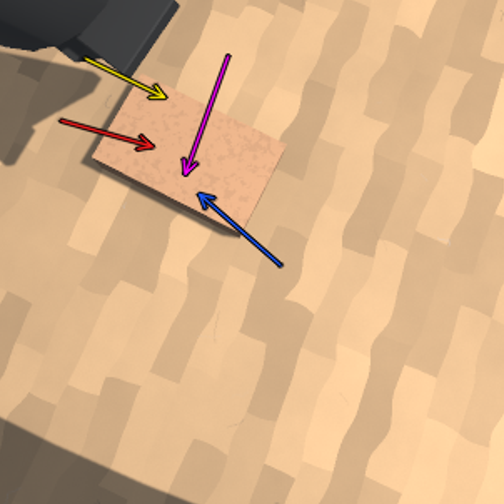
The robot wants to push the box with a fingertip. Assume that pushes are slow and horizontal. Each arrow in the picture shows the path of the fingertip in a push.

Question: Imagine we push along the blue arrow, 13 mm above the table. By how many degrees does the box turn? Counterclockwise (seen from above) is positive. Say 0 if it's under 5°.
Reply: -13
